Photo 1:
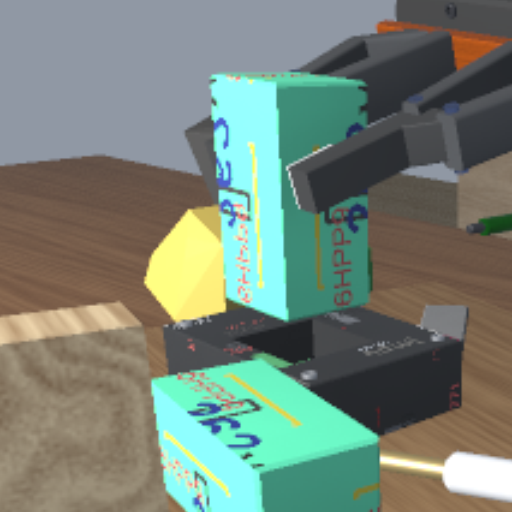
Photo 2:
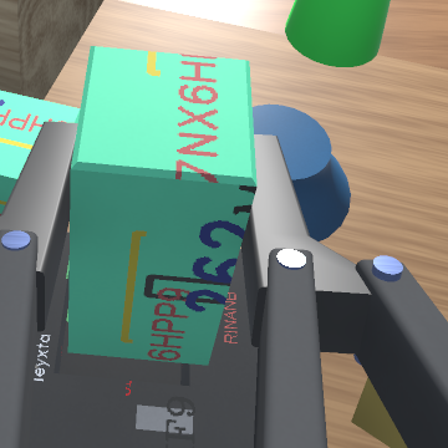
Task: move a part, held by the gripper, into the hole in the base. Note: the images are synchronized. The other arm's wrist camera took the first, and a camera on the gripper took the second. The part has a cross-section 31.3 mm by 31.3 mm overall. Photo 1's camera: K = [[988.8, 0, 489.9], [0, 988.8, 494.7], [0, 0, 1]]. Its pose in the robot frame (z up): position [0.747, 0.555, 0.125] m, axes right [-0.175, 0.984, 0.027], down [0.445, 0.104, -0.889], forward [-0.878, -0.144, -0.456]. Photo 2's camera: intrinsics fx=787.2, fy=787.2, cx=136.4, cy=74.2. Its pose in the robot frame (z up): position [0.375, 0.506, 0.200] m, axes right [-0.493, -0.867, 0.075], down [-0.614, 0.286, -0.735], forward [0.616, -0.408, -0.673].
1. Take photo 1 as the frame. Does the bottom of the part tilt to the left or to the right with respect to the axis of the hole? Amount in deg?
Left, 1°
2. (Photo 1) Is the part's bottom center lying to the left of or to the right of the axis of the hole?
Left
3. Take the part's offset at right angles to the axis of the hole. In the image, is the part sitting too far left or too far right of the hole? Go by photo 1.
Left
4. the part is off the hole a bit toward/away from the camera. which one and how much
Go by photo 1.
away, 3.1 mm
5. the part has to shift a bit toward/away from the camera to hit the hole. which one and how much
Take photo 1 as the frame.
toward, 3.1 mm
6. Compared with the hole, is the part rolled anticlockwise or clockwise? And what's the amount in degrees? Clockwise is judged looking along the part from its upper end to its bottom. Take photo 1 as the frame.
0°
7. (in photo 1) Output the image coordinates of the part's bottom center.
(298, 302)
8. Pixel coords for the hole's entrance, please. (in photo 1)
(303, 340)
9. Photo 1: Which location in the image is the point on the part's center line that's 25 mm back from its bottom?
(294, 222)
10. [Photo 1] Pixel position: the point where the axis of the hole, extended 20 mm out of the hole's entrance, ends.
(299, 277)
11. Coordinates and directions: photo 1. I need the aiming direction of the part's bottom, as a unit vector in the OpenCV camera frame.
[-0.05, 0.89, 0.45]
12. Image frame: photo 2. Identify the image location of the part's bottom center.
(141, 298)
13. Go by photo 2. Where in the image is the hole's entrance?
(126, 318)
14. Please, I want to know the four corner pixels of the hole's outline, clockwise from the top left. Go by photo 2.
(70, 257), (191, 269), (189, 386), (53, 373)
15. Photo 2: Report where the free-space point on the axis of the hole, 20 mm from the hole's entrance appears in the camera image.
(132, 272)
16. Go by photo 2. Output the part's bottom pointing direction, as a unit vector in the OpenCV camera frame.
[-0.07, 0.72, 0.69]
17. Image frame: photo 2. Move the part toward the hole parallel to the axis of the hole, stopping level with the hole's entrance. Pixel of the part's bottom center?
(138, 323)
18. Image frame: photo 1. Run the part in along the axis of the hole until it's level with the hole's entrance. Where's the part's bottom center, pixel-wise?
(300, 337)
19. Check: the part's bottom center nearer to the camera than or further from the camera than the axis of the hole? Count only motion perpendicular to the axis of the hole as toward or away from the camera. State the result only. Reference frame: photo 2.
Nearer
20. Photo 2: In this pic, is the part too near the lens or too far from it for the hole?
Too near
